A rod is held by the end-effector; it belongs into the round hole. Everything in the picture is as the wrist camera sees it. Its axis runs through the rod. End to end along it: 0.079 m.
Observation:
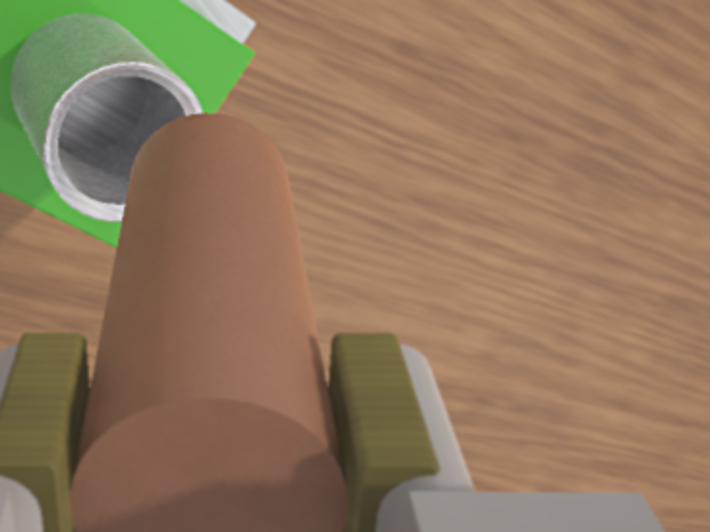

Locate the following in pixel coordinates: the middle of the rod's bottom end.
(208, 188)
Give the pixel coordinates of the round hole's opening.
(127, 145)
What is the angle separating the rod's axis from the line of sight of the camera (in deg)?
24.2°
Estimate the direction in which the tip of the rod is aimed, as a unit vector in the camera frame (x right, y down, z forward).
[0.01, -0.48, 0.88]
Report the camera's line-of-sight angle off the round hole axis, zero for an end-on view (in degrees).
25.1°
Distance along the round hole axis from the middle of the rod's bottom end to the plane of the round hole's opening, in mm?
33.8 mm
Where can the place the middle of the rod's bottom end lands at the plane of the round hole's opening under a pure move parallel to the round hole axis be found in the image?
(154, 126)
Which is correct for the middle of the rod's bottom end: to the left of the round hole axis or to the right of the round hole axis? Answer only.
right
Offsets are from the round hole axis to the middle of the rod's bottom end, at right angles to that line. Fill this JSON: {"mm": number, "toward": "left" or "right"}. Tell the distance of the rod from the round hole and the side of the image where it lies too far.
{"mm": 5.9, "toward": "right"}
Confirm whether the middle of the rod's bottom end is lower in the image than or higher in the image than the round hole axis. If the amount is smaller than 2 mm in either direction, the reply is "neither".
higher
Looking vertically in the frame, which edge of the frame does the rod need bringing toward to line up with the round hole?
The bottom edge
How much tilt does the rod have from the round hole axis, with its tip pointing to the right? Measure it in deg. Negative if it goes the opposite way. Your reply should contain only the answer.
+19.4
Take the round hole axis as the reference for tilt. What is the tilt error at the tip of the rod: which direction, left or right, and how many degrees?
Right, 19.4°
